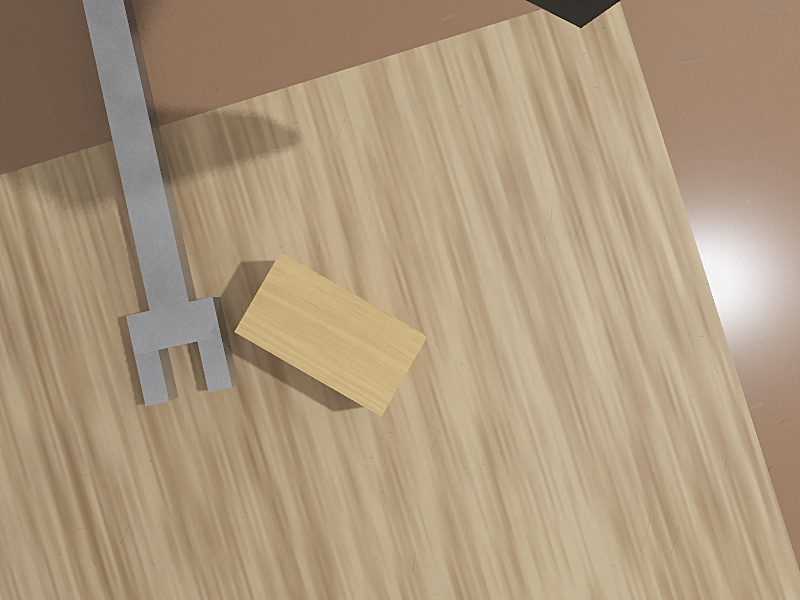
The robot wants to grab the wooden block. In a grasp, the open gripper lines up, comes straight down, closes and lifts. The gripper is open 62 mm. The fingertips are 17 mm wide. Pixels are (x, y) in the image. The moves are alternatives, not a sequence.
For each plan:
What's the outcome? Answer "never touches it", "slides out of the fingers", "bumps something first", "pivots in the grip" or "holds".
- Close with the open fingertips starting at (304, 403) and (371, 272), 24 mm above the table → holds
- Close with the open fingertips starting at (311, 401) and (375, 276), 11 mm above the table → holds
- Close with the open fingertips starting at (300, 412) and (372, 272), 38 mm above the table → never touches it
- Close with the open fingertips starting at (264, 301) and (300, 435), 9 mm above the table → bumps something first
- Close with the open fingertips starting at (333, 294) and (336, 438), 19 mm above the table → bumps something first
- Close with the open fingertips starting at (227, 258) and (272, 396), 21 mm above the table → slides out of the fingers
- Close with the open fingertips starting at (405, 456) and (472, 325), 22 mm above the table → never touches it
